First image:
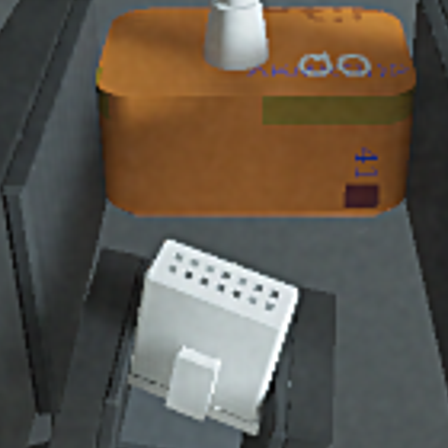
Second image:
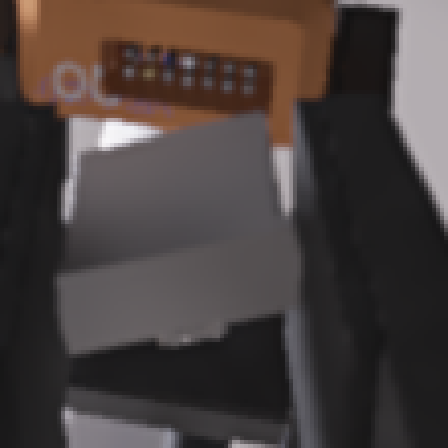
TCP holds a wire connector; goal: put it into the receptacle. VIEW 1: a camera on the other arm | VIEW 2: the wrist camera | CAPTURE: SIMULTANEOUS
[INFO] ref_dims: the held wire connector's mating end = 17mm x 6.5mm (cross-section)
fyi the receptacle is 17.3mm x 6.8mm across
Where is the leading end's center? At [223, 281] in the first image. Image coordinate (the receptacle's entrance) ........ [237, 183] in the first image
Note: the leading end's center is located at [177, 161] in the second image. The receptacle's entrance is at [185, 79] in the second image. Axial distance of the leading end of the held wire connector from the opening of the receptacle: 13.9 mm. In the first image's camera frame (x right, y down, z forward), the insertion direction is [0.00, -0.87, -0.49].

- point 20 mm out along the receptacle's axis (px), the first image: [238, 320]
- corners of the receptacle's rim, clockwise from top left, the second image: [100, 36], [276, 62], [269, 121], [99, 95]
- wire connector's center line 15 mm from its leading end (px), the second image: [178, 252]
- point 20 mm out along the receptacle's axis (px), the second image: [143, 198]
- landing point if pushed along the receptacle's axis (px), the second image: [203, 81]
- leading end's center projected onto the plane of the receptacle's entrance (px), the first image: [220, 183]

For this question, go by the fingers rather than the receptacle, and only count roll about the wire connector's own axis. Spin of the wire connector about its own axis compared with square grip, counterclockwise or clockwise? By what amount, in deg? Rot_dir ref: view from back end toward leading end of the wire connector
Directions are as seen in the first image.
12.7° counterclockwise

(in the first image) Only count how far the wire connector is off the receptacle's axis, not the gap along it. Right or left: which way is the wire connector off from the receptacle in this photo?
It's off to the left.

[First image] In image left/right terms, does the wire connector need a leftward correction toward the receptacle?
No

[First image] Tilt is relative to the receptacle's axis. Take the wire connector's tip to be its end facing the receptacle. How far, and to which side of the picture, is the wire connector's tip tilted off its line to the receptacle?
10.3° to the right

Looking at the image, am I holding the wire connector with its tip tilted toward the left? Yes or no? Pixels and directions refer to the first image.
No

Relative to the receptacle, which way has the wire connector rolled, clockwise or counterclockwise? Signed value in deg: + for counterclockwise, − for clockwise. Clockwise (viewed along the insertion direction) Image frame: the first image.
17.5

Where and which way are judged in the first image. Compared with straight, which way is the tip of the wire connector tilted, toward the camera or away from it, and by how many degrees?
Toward the camera, 8.0°

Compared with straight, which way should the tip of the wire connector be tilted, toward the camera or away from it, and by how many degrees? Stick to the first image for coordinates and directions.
Away from the camera, 8.0°

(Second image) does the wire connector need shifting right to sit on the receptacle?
no

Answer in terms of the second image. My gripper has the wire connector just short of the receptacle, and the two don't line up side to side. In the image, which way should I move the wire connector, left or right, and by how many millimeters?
Left, 1.7 mm
